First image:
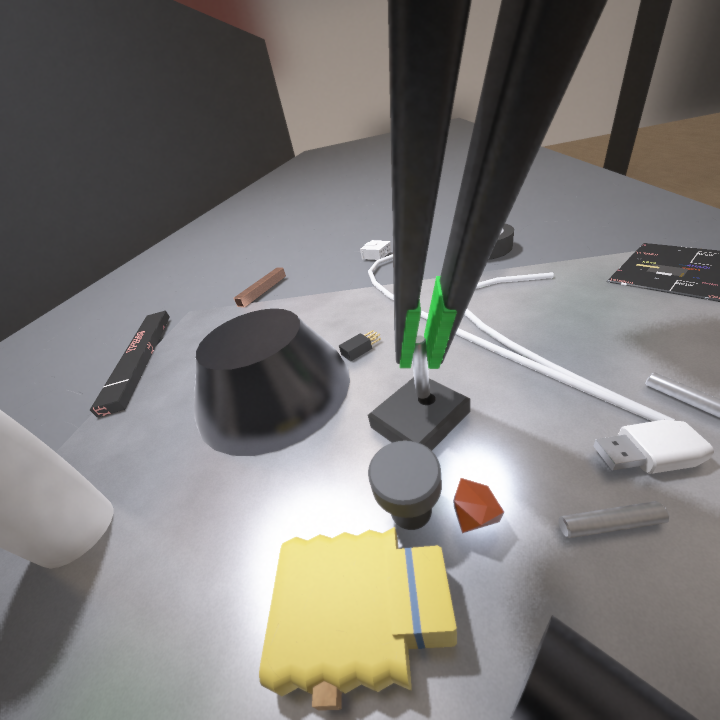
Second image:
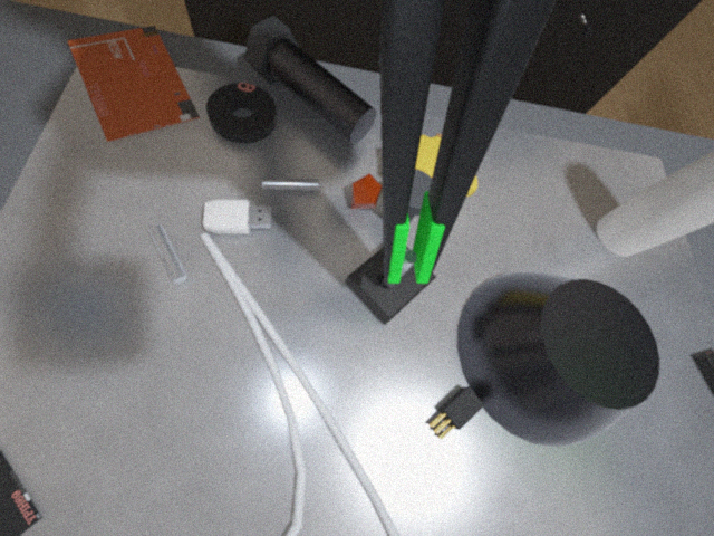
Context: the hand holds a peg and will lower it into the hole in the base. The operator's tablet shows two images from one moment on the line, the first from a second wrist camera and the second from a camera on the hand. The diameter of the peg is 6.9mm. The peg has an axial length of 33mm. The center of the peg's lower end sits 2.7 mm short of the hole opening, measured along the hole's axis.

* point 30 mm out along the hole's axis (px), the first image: (422, 350)
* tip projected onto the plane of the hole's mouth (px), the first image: (423, 398)
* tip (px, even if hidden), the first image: (423, 394)
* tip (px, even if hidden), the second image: (389, 280)
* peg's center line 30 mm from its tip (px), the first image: (418, 345)
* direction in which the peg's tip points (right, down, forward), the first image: [0.18, 0.78, 0.60]
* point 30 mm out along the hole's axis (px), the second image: (402, 259)
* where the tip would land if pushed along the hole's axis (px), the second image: (388, 282)
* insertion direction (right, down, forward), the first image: [0.18, 0.78, 0.60]
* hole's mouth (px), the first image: (426, 398)
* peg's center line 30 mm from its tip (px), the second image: (407, 258)
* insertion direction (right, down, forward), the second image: [-0.15, 0.35, 0.93]
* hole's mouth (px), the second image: (385, 280)
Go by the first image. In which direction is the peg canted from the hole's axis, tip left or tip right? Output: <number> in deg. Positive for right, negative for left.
0.0
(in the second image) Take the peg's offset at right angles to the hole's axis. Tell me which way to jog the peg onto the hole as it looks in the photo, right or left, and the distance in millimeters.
Left, 1.5 millimeters
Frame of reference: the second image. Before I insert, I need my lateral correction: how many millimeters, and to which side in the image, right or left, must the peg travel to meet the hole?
1.5 mm, left
